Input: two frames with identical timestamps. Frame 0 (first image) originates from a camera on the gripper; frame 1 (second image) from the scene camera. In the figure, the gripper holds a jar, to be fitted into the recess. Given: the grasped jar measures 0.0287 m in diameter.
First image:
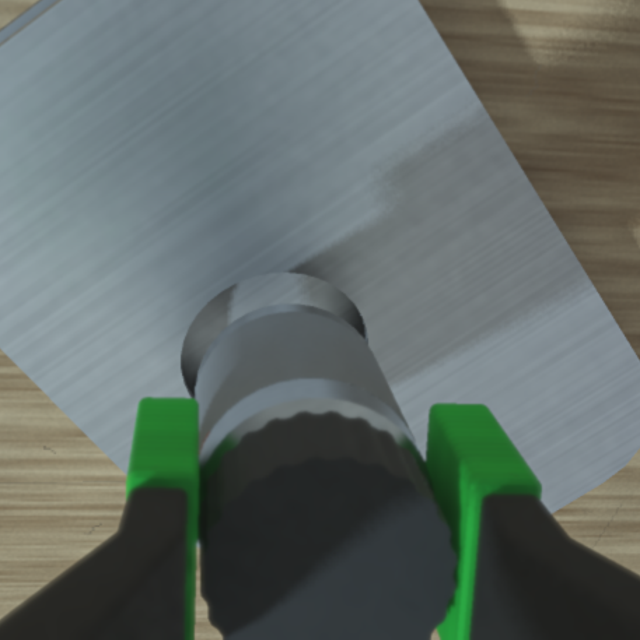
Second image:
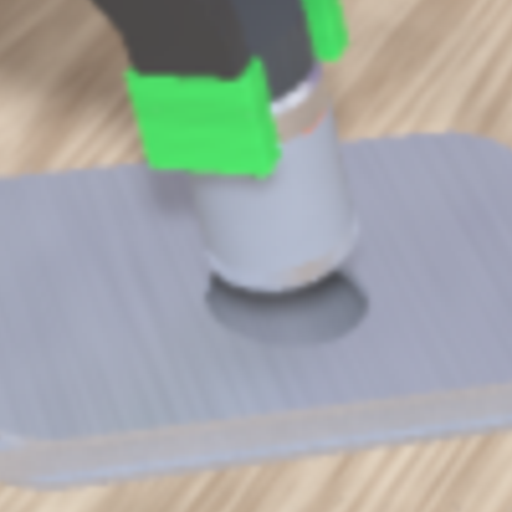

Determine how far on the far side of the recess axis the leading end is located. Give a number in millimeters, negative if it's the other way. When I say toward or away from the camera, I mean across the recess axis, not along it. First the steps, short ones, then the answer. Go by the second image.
The second image: leading end at x=285, y=250, recess at x=286, y=296
The first image: leading end at x=287, y=387, recess at x=275, y=356
Let g be the gap along the axis, d the offset away from the second image's camera, and s the offset to the right in the second image
s ≈ -1.0 mm
In the second image it looks 8.7 mm out along the axis: 0.81 g + 0.59 d = 8.7
In the first image it looks 0.3 mm across the axis (right is positive): 1.0 d = 0.3
Solving: g = 10.5 mm, d = 0.3 mm
Answer: 0.3
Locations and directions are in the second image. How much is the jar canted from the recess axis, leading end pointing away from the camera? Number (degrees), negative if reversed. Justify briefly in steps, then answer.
If it were straight, the jar would be seen about 55° from end-on
It's seen about 54° from end-on
Its tail end leans 55 - 54 = 1° toward the camera, so its leading end points away from the camera
Answer: 1
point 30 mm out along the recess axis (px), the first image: x=312, y=473
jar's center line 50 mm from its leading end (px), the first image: x=324, y=557
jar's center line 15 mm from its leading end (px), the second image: x=270, y=186
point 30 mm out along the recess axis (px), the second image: x=296, y=166
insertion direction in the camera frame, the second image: [-0.05, 0.85, 0.53]
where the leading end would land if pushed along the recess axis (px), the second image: x=281, y=295
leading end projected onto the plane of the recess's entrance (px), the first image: x=275, y=351
